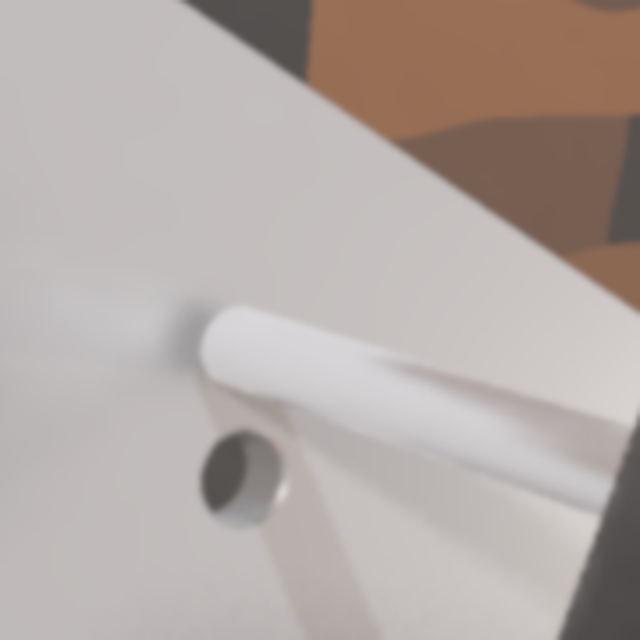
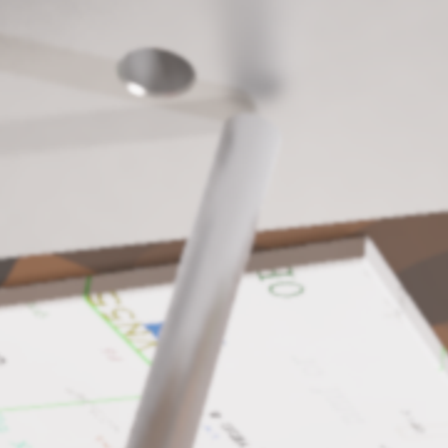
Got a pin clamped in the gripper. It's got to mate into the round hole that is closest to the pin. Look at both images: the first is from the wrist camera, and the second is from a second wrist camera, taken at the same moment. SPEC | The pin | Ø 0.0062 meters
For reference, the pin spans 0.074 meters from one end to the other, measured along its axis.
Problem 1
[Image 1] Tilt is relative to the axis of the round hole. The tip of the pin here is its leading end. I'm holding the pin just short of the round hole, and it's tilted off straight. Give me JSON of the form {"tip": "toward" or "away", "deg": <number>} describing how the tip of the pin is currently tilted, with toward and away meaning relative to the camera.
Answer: {"tip": "toward", "deg": 4}

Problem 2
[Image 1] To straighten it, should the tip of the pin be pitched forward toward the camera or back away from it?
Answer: The tip should be pitched back away from the camera.

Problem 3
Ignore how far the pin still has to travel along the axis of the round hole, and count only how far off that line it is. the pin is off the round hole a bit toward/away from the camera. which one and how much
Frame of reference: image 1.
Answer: toward, 5 mm

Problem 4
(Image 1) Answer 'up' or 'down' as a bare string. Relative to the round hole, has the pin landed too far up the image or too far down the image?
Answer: up

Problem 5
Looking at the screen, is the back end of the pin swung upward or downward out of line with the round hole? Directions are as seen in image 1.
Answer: downward

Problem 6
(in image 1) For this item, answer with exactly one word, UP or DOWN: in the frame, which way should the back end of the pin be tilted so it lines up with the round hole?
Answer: UP

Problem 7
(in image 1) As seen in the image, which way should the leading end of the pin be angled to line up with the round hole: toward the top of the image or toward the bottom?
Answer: bottom
